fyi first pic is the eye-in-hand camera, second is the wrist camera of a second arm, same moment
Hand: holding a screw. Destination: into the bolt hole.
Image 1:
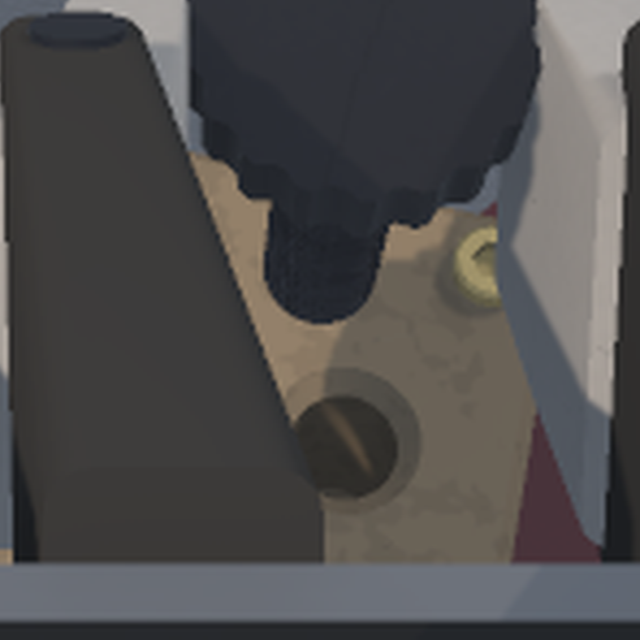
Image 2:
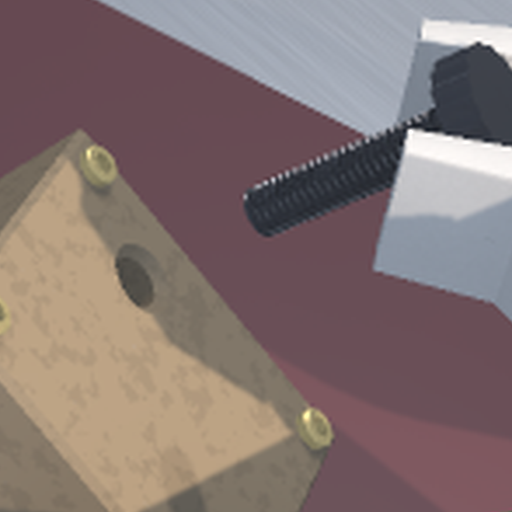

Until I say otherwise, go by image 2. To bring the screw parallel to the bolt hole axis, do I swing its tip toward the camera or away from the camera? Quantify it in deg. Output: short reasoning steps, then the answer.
If it were straight, the screw would be seen about 59° from end-on
It's seen about 63° from end-on
Its rear end leans 63 - 59 = 4° away from the camera, so its tip points toward the camera
So: away, 4°

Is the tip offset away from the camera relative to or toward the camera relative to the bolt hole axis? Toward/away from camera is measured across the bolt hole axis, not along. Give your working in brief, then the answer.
Image 2: tip at (258, 213), bolt hole at (143, 278)
Image 1: tip at (319, 271), bolt hole at (344, 439)
Let g be the gap along the axis, d the offset away from image 2's camera, and s the offset downward in image 2
s ≈ -0.4 mm
In image 2 it looks 19.0 mm out along the axis: 0.83 g + 0.56 d = 19.0
In image 1 it looks -3.5 mm across the axis (right is positive): 0.94 d - 0.35 s = -3.5
Solving: g = 25.5 mm, d = -3.9 mm
So: toward

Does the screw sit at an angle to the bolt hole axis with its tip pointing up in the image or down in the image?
up
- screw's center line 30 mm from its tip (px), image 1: (351, 97)
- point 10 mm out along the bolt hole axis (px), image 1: (352, 390)
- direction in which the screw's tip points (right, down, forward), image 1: [-0.01, 0.46, 0.89]
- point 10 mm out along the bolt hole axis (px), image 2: (191, 252)
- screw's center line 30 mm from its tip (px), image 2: (445, 133)
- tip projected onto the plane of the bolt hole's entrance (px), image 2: (128, 283)
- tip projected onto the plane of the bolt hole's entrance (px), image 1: (304, 410)

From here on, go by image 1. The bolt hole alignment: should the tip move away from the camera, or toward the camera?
toward

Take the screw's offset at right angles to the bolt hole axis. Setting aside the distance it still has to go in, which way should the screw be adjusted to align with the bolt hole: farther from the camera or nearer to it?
Nearer
